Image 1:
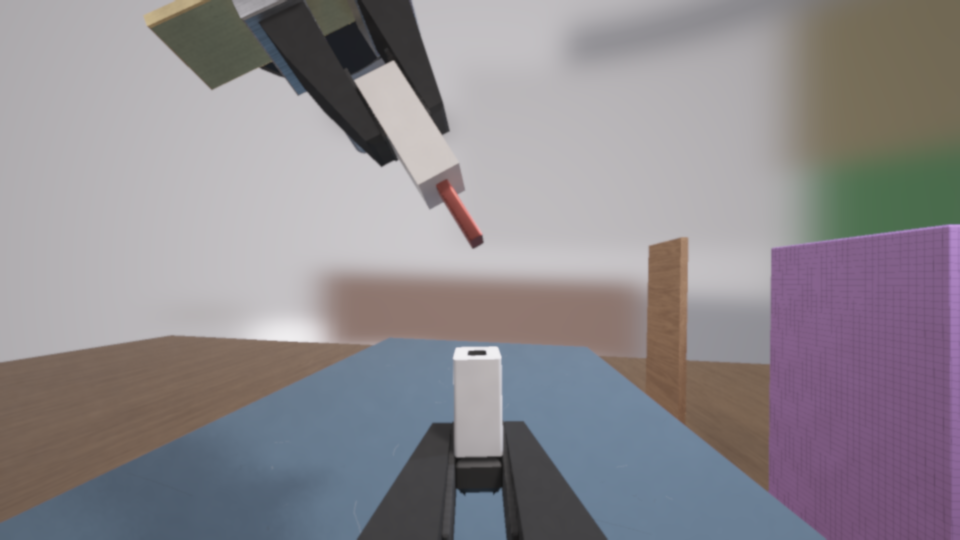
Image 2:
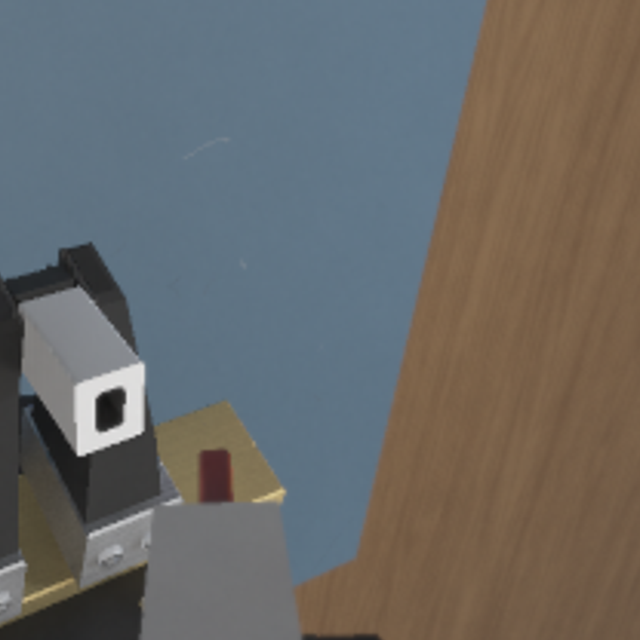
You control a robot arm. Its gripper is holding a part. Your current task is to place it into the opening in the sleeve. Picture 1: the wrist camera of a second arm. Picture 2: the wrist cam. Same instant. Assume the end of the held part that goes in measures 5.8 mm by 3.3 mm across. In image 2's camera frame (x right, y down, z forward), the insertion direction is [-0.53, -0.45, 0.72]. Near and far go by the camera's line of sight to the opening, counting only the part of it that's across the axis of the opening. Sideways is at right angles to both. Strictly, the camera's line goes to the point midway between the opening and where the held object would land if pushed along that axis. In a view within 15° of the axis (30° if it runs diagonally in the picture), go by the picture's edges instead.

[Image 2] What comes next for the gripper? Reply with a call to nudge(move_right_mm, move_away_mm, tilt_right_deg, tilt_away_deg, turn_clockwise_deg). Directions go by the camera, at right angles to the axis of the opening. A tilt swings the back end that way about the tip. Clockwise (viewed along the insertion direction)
nudge(-4.8, 8.2, 17, 30, -1)

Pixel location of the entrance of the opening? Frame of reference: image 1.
[477, 352]

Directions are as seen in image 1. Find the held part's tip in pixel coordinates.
[477, 242]

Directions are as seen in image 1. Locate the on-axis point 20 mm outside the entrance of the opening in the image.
[475, 253]

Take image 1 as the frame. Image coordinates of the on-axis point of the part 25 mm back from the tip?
[428, 163]

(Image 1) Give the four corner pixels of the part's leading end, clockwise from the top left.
[469, 240], [482, 233], [484, 243], [472, 250]

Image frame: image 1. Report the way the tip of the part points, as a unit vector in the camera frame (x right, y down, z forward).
[0.50, 0.81, -0.31]

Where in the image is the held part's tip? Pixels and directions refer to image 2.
[214, 474]

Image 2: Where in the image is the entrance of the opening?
[110, 409]

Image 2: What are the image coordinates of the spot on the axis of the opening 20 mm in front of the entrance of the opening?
[191, 520]

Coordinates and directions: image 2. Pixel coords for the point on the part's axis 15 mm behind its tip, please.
[217, 555]

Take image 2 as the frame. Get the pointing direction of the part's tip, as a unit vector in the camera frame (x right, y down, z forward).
[-0.05, -0.23, 0.97]

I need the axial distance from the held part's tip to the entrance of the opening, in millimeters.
23

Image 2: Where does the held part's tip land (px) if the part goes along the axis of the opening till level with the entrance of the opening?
[113, 346]

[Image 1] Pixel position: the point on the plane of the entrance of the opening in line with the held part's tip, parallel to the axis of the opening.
[478, 344]

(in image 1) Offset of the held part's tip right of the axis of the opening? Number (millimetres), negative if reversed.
0
